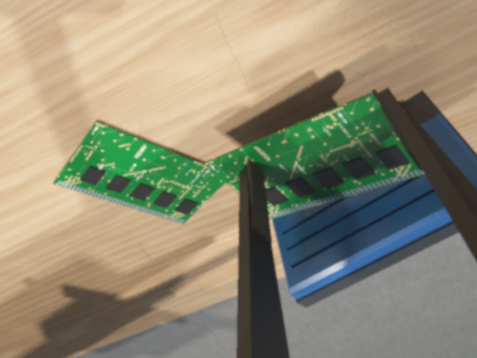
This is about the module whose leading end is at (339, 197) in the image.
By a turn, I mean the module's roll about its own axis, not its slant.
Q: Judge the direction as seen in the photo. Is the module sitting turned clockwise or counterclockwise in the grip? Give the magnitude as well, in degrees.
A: clockwise, 11.2°
